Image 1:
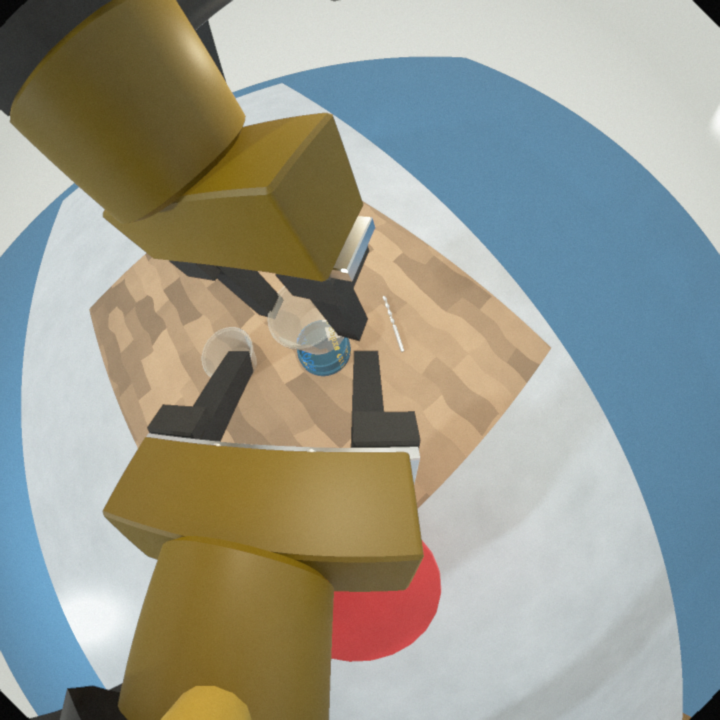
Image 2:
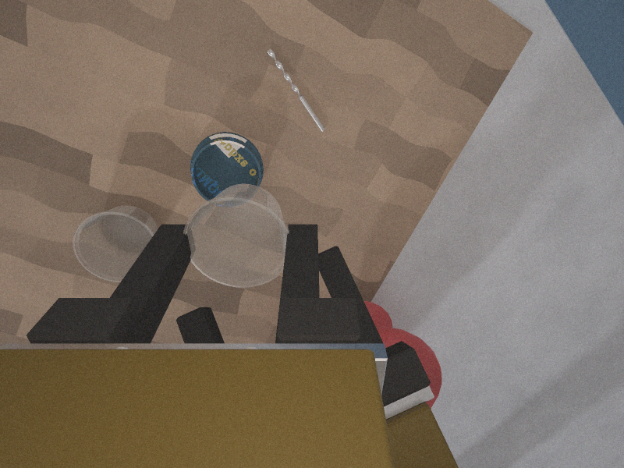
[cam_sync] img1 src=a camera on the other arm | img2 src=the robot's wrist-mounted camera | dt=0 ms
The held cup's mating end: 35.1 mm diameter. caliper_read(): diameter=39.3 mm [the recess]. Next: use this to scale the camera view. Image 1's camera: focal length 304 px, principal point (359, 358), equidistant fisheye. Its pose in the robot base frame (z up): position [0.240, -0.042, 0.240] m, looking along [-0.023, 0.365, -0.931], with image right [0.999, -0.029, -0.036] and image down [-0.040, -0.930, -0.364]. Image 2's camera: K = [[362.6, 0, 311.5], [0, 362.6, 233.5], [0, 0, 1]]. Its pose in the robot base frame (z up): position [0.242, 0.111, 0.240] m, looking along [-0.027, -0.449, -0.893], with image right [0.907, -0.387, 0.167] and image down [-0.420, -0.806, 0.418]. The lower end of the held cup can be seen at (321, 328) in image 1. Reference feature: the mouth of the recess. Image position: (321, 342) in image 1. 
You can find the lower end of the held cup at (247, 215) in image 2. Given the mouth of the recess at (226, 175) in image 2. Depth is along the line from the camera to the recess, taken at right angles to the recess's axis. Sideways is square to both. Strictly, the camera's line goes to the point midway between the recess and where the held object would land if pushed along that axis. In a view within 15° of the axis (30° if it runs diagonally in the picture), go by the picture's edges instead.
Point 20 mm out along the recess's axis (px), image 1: (317, 331)
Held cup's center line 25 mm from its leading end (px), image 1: (306, 311)
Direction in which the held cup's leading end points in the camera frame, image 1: [0.23, 0.31, 0.92]
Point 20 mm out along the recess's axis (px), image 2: (225, 184)
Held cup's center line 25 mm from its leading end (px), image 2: (239, 242)
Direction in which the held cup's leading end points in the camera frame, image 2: [0.00, -0.53, 0.85]
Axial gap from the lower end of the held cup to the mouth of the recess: 48 mm
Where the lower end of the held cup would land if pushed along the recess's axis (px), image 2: (246, 187)
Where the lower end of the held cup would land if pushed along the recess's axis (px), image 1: (330, 356)
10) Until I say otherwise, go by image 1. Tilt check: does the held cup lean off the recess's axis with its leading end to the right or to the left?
Right
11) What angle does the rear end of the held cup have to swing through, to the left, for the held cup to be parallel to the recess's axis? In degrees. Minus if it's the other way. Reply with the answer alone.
-12
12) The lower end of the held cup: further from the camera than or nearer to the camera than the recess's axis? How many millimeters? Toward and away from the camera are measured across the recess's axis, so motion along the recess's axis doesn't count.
Nearer, 14 mm
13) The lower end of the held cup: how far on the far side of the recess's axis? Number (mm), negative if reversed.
-14
